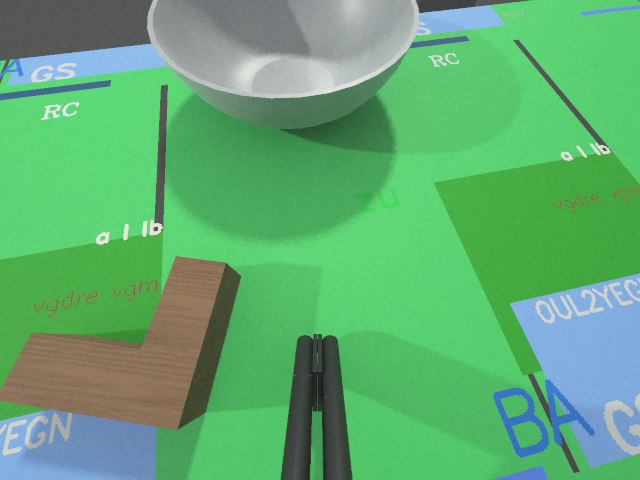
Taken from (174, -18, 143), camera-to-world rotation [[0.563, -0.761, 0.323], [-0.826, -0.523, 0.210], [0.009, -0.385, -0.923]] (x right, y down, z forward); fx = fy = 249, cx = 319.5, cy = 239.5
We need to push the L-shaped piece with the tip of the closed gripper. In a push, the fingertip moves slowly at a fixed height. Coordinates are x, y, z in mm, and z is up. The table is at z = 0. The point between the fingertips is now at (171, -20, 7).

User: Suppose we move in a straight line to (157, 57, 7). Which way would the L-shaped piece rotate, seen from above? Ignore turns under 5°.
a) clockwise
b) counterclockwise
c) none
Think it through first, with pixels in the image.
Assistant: The push goes from (317, 352) to (186, 288).
In the image, it goes mostly left.
The center of mass is at (152, 348). Projected to the push's height, it's at (159, 348).
The push's line passes above the center of mass.
Pushing left, above the center of mass, turns it counterclockwise.
Answer: b

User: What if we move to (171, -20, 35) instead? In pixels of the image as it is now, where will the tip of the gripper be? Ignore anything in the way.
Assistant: (317, 354)

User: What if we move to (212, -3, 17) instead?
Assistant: (334, 262)

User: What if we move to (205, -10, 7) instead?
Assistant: (336, 284)
